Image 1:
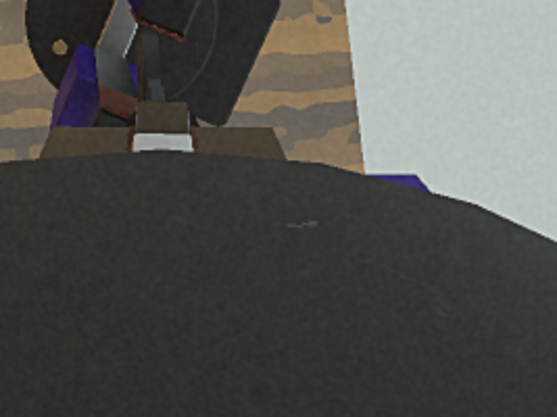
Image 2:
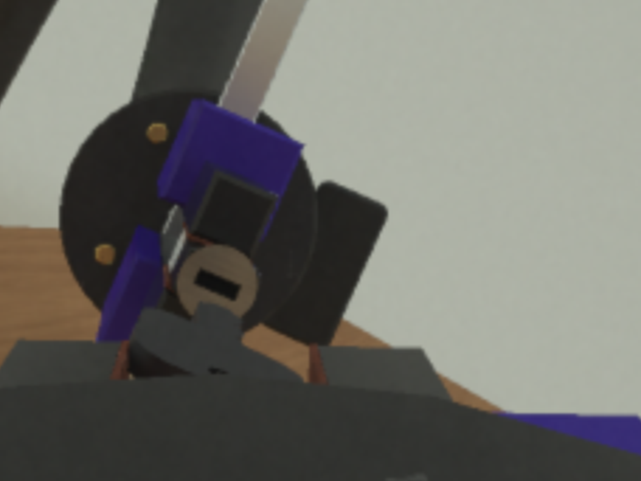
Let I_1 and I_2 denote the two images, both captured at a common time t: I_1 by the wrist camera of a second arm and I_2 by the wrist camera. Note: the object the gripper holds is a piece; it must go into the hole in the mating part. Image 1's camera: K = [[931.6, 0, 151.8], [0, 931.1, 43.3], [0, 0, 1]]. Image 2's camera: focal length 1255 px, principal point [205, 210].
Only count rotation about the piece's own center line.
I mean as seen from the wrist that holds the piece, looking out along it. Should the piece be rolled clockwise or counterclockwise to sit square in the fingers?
counterclockwise
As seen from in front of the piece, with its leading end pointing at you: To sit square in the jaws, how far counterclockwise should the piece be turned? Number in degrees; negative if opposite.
-23
